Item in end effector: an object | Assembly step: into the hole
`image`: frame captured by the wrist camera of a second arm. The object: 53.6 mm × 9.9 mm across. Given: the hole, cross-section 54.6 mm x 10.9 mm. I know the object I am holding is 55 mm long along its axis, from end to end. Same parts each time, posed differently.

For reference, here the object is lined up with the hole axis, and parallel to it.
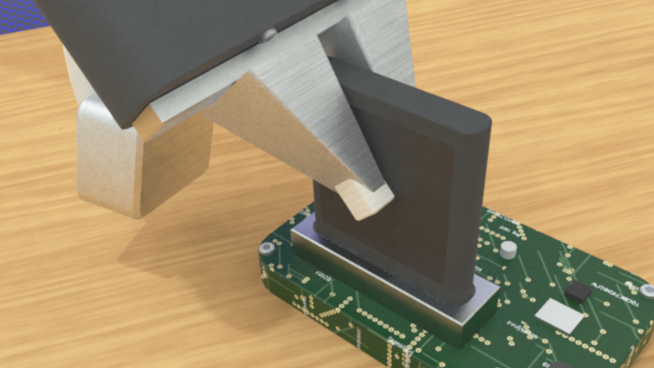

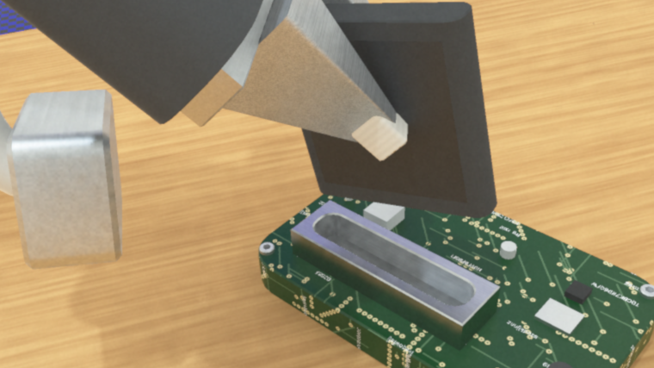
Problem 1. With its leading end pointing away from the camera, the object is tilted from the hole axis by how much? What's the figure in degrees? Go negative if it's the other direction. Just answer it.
-2
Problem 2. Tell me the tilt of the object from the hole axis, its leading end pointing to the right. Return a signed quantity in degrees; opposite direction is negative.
11
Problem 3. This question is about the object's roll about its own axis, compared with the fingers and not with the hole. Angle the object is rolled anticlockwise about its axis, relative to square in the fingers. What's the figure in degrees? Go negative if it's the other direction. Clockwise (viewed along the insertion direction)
-25
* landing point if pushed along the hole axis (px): x=401, y=246

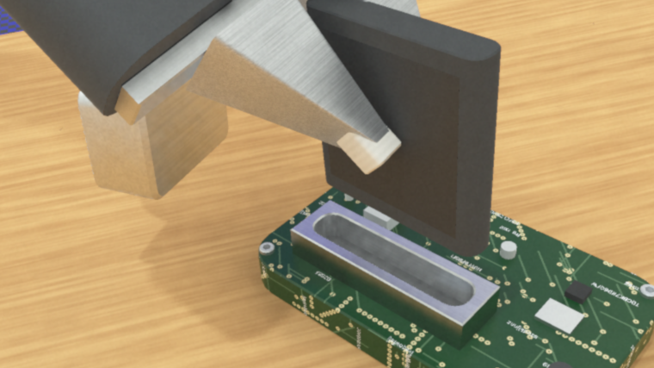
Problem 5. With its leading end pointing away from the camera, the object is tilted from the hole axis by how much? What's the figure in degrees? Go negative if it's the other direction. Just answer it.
0
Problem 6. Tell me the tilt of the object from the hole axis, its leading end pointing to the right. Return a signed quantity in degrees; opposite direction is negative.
3
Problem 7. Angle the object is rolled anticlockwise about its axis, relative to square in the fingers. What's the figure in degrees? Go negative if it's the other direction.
-4
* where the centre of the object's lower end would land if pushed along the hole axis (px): x=400, y=261

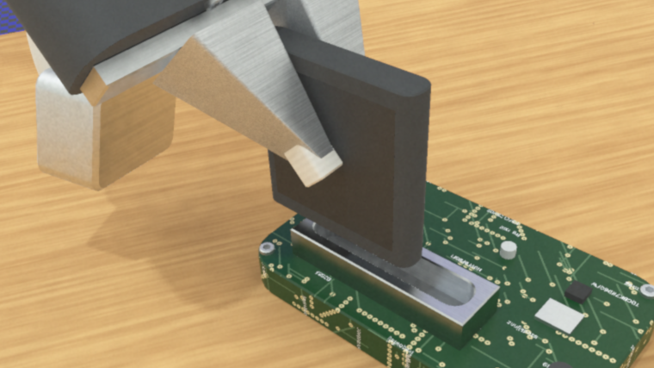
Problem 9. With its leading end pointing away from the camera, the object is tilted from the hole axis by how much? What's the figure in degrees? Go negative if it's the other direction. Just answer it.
0
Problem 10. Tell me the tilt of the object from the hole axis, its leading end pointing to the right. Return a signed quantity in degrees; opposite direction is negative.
0
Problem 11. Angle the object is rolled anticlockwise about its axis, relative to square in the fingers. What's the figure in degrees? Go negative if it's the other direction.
0
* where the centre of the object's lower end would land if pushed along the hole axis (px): x=343, y=238

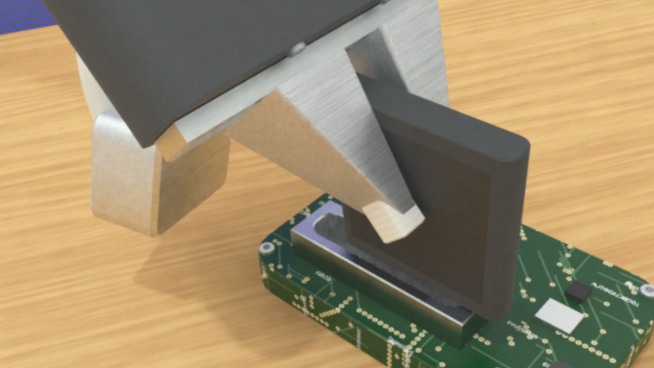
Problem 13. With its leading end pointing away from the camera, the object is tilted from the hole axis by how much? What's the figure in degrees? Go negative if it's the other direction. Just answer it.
5
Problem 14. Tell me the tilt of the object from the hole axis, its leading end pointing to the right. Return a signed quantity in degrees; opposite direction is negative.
3
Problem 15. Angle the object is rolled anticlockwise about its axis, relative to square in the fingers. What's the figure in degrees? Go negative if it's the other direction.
0
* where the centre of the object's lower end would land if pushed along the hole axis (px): x=423, y=273

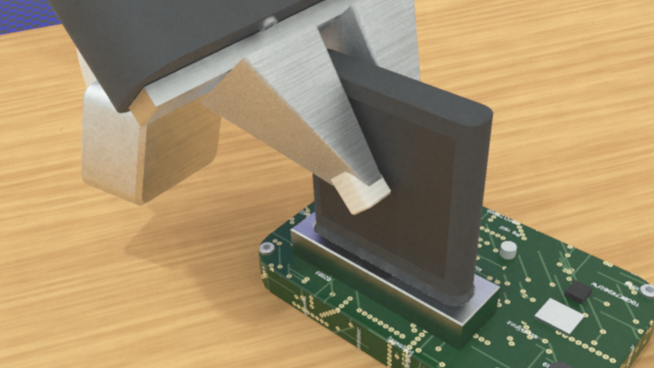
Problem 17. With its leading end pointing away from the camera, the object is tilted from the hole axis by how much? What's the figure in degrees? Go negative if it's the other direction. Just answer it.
0
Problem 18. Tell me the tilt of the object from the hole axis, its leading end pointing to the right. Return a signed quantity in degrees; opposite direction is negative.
0
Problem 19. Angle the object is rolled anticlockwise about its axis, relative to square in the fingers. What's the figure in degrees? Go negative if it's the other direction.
3
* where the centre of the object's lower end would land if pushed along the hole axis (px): x=389, y=256

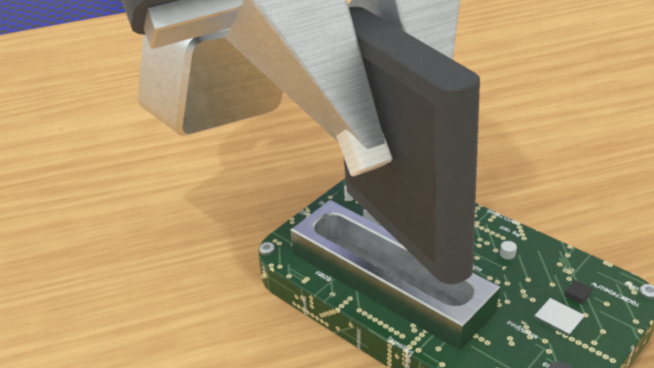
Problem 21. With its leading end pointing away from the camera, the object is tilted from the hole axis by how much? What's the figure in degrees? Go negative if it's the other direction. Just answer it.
-2
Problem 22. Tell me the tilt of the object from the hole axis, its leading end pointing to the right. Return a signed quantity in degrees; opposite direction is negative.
3
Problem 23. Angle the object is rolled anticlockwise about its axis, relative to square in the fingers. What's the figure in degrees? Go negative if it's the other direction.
1
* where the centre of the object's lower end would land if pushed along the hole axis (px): x=403, y=262

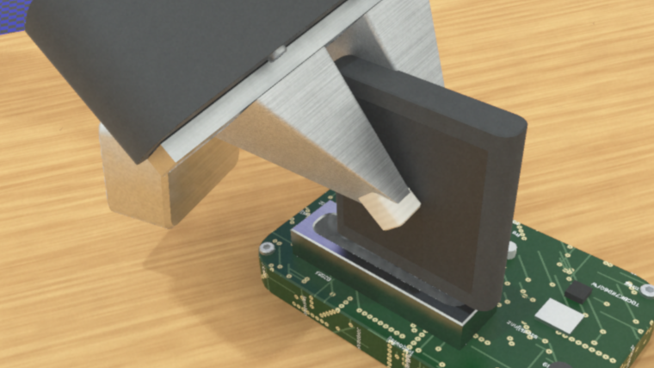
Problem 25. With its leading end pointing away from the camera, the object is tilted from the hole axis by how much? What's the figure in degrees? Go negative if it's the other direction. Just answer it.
0
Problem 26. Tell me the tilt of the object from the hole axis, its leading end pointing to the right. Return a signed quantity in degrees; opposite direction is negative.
0
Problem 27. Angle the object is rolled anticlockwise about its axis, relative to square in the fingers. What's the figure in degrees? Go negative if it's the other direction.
0
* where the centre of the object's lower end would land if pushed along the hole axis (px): x=413, y=270
